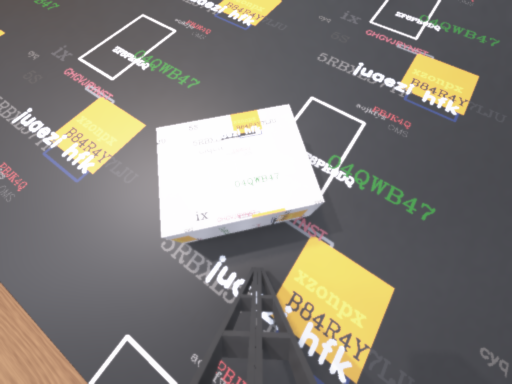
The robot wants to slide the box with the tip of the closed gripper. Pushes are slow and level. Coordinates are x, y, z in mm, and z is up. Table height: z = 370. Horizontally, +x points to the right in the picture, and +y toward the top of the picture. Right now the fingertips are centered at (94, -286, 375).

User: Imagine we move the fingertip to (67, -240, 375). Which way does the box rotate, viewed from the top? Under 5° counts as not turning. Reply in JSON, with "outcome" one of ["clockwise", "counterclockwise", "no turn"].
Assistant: {"outcome": "clockwise"}

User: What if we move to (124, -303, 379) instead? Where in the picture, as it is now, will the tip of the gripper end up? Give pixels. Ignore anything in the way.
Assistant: (305, 302)
